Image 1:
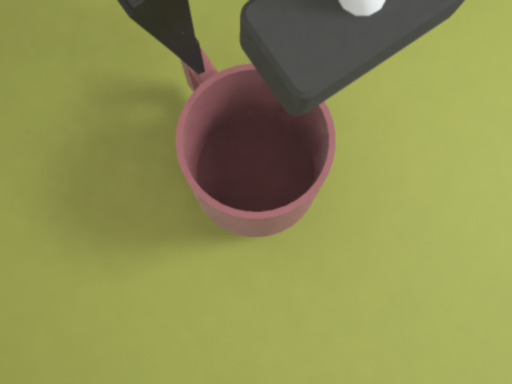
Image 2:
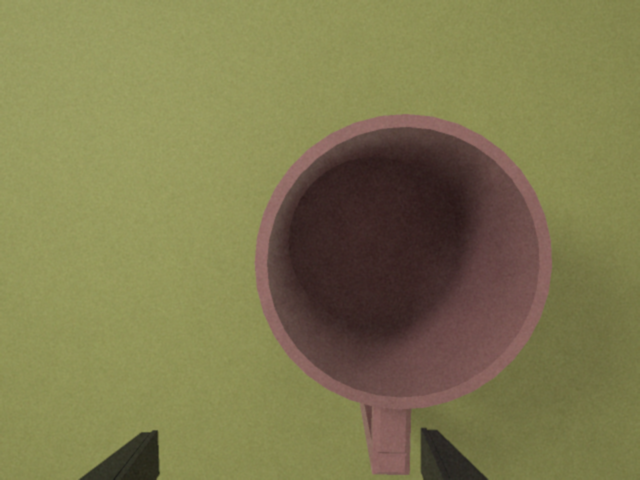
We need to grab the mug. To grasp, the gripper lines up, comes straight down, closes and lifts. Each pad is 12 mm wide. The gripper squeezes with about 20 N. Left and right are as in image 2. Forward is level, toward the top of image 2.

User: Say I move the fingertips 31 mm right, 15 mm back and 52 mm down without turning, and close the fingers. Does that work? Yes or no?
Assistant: Yes

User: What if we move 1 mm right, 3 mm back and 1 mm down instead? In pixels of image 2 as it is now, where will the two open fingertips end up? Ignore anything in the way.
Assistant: (166, 460) and (424, 458)

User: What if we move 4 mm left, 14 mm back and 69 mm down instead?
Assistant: (207, 400) and (376, 398)
